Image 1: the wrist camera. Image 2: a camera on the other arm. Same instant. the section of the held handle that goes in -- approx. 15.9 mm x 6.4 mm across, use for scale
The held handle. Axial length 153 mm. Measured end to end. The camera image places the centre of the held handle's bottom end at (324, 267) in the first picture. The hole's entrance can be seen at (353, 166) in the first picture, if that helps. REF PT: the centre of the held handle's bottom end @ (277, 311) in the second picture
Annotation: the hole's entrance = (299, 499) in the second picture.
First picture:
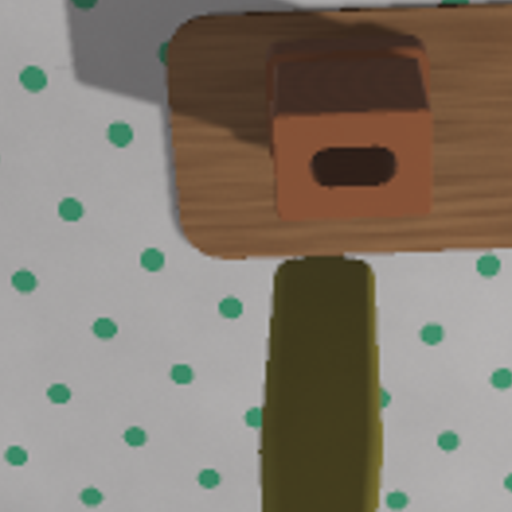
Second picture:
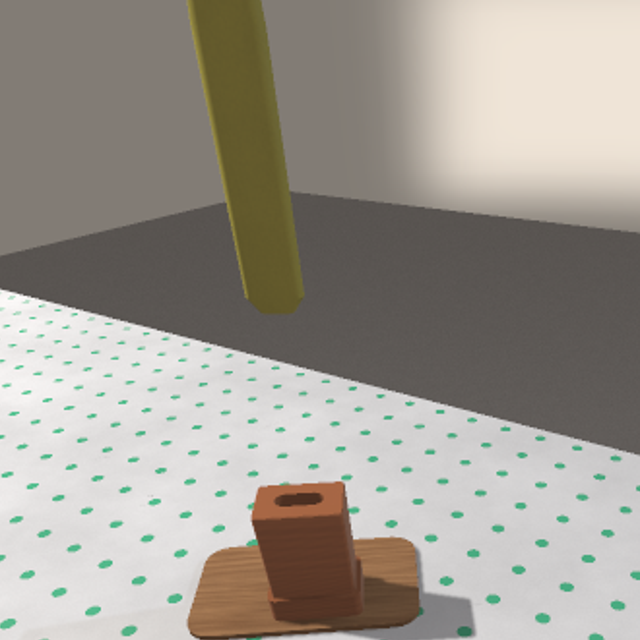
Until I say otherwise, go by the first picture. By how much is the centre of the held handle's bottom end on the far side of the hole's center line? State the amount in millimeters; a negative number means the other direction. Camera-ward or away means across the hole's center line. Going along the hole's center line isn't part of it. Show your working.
The first picture: leading end at (324, 267), hole at (353, 166)
The second picture: leading end at (277, 311), hole at (299, 499)
Let g be the gap along the axis, d the offset away from the first picture's camera, and s the offset to the right in the first picture
s ≈ -6.2 mm
In the first picture it looks 15.4 mm out along the axis: 0.35 g + 0.94 d + 0.03 s = 15.4
In the second picture it looks 51.1 mm out along the axis: 0.86 g + 0.51 d + 0.08 s = 51.1
Solving: g = 64.4 mm, d = -7.4 mm
So: -7.4

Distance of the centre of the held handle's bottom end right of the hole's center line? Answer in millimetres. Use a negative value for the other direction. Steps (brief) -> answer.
Leading end at (324, 267), hole at (353, 166)
Gap along the axis ≈ 64.3 mm
Pushed straight in, it lands at (319, 134)
Its miss has a component of 31.4 px left
Scale that way ≈ 5.04 px/mm
Offset = 31.4 / 5.04 = 6.2 mm
So: -6.2

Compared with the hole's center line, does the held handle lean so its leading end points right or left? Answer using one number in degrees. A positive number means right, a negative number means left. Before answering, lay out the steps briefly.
Leading end at (324, 267)
50 mm back along its center line: (321, 422)
If it were straight, that would be at (329, 421)
The difference has a component of 8.2 px left
At about 7.58 px/mm, that's 8.2 / 7.58 = 1.1 mm
Its tail end leans asin(1.1 / 50) = 1° that way, so its leading end points right
So: 1

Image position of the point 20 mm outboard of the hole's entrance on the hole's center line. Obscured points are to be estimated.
(356, 203)

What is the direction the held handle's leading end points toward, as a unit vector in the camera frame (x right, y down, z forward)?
[0.01, -0.54, 0.84]

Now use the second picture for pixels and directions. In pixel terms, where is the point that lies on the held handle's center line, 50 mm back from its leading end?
(236, 71)

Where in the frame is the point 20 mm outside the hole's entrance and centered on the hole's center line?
(288, 447)

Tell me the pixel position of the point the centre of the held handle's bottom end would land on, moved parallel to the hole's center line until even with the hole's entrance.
(315, 508)

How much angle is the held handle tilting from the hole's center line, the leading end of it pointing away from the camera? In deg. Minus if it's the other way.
0

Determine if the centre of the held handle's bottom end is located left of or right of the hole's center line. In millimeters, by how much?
right, 5.1 mm

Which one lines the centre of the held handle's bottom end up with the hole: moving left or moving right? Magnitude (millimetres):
left, 5.1 mm
